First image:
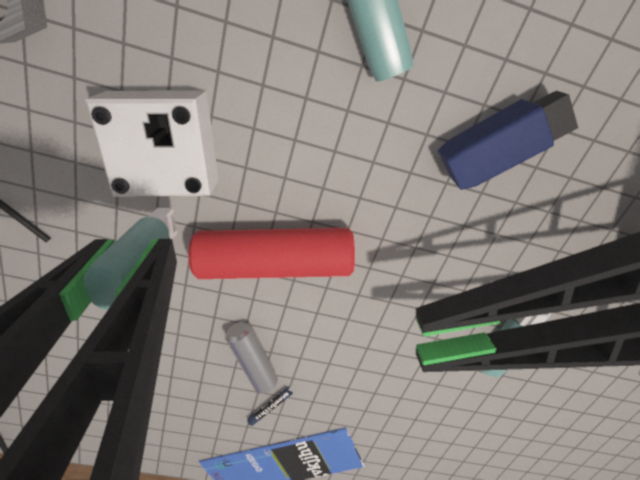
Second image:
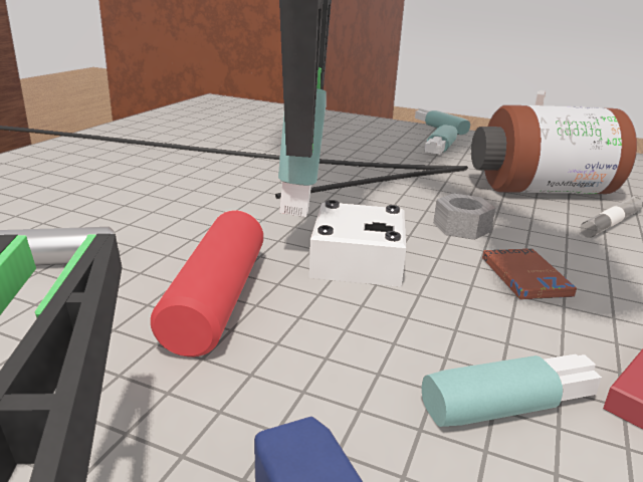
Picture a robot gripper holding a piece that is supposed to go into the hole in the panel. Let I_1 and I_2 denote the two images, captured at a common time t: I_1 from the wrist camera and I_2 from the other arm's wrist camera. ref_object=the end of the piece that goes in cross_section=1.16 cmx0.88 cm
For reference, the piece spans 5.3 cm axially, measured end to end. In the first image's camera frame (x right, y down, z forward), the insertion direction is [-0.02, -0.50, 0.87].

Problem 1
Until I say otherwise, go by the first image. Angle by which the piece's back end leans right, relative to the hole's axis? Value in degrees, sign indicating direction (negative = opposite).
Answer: -2
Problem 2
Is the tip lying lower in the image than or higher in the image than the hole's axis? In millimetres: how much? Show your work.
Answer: Tip at (167, 220), hole at (160, 130)
Gap along the axis ≈ 2.0 mm
Pushed straight in, it lands at (169, 218)
Its miss has a component of 89.4 px down in the image
Scale that way ≈ 2.4 px/mm
Offset = 89.4 / 2.4 = 37.3 mm
Answer: 37.3 mm lower
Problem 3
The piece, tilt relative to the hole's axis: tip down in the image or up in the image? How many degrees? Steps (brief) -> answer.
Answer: Tip at (167, 220)
50 mm back along its center line: (110, 284)
If it were straight, that would be at (117, 293)
The difference has a component of 9.4 px up in the image
At about 2.73 px/mm, that's 9.4 / 2.73 = 3.4 mm
Its back end leans asin(3.4 / 50) = 4° that way, so its tip points down in the image
Answer: 4 deg down
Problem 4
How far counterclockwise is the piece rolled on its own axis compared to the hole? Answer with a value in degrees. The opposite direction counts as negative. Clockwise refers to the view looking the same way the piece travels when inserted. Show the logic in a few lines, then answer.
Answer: Across its tip, its midline runs from (157, 220) to (177, 220)
Matched to the hole, that would run from (157, 220) to (177, 220)
So it's rolled about 0°
Answer: 0
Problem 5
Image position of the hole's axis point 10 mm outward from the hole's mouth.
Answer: (151, 137)
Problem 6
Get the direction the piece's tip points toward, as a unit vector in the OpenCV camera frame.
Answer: [0.01, -0.44, 0.90]
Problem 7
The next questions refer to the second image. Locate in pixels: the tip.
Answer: (293, 212)
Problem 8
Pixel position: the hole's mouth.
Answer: (379, 228)
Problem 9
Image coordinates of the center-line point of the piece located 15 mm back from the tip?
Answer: (297, 180)
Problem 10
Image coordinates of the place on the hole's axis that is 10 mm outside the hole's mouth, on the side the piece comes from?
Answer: (381, 206)
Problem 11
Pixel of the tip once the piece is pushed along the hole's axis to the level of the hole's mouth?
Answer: (293, 216)
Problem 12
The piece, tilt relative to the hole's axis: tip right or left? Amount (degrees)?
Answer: 4 deg left
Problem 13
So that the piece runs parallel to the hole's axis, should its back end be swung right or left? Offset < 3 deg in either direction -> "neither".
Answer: Left
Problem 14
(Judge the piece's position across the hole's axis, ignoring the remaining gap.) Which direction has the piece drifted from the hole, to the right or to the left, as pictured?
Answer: It has drifted to the left.
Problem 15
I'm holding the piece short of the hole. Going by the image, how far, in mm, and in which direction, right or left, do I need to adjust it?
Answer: 37.0 mm, right
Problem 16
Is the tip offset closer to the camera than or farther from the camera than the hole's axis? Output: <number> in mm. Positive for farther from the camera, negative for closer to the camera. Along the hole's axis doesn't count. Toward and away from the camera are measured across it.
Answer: 6.4
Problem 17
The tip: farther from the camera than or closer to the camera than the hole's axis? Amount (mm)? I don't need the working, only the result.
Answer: 6.4 mm farther
